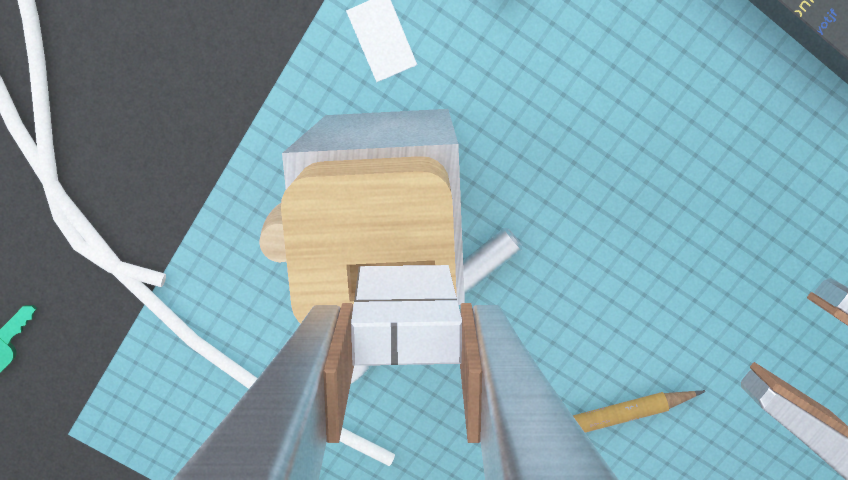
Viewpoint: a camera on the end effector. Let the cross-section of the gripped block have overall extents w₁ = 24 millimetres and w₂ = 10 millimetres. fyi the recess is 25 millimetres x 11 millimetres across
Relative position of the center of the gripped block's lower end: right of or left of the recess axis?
right

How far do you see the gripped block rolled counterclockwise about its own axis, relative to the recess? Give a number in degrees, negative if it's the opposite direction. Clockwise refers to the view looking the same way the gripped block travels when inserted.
-3

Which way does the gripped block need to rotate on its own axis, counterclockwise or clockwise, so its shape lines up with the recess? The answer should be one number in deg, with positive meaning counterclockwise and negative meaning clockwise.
3

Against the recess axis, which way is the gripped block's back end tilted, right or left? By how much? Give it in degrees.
3° right

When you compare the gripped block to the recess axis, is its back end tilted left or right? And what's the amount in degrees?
3° right

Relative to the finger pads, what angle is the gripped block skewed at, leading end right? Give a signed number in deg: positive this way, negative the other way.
-2

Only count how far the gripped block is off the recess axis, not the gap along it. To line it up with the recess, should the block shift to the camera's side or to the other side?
the other side
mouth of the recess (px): [391, 281]
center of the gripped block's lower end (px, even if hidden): [403, 282]
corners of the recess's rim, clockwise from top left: [346, 264], [435, 260], [436, 297], [349, 301]
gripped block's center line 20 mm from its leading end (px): [405, 309]
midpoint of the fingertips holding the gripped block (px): [406, 333]
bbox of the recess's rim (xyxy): [346, 260, 436, 301]
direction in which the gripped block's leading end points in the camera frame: [-0.04, -0.27, 0.96]
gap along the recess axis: 9.3 mm
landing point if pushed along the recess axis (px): [404, 271]
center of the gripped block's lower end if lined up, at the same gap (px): [390, 292]
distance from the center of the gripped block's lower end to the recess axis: 4.5 mm
